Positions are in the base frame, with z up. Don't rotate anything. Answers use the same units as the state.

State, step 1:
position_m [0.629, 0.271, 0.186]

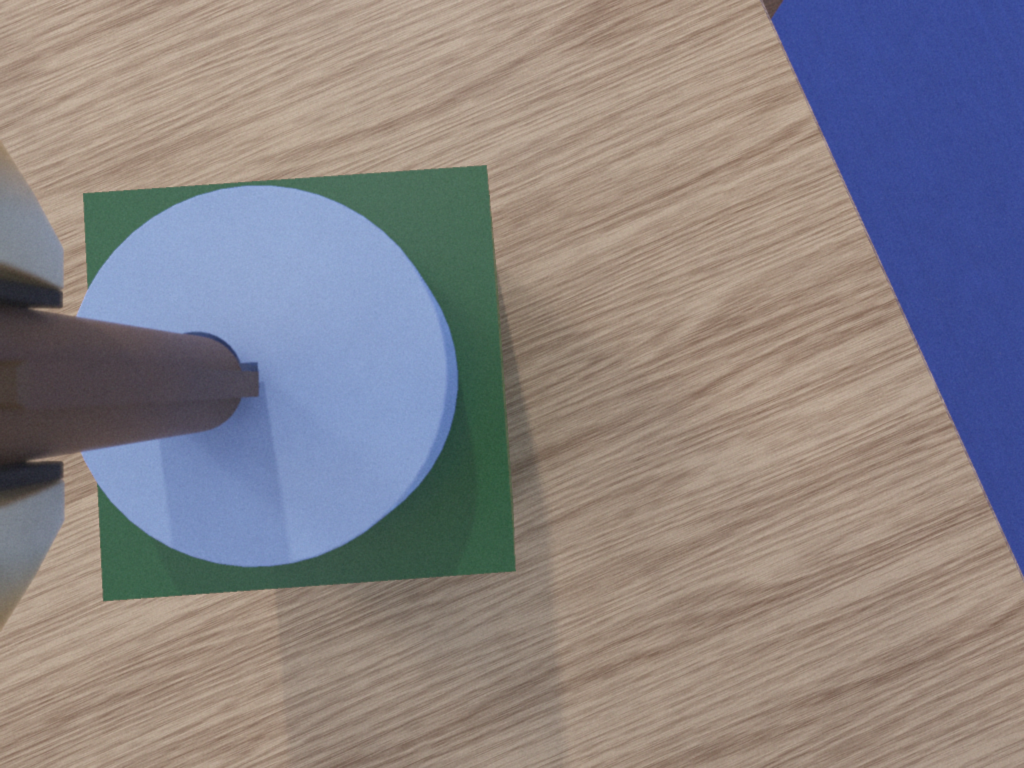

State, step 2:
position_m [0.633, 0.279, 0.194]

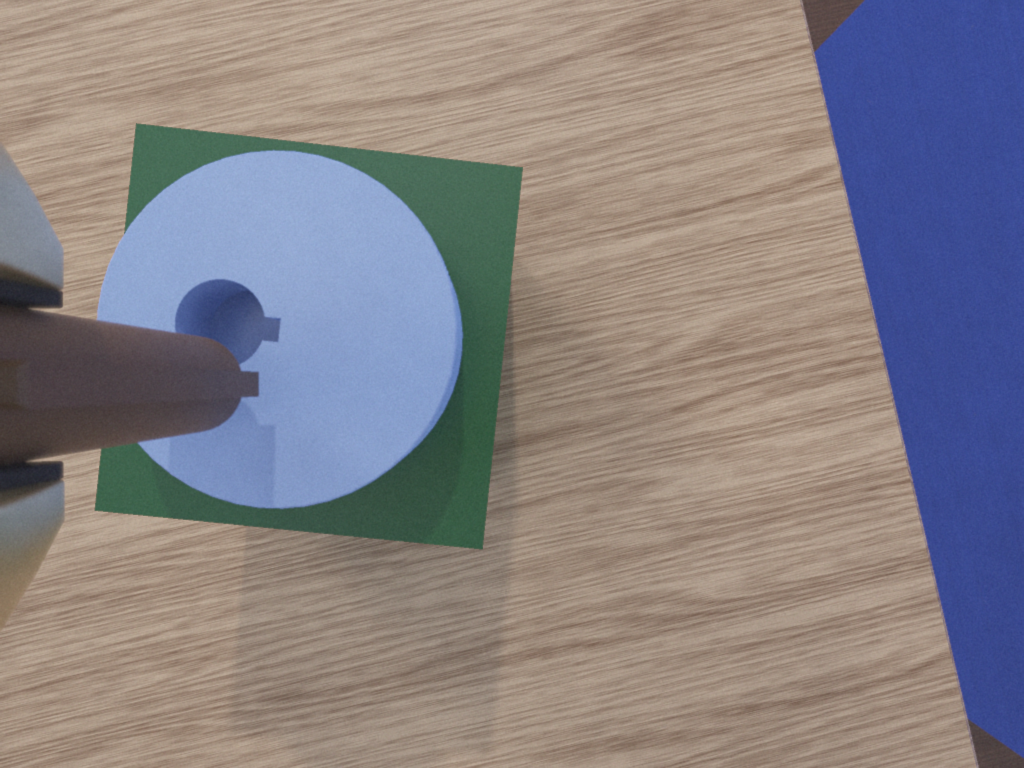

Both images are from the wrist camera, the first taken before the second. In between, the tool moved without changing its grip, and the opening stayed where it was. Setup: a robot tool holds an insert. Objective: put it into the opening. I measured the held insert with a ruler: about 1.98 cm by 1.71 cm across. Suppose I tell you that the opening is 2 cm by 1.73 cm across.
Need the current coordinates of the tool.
[0.633, 0.279, 0.194]
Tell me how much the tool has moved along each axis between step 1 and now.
[0.004, 0.008, 0.008]
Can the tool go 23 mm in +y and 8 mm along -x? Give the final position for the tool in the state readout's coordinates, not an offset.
[0.625, 0.302, 0.194]
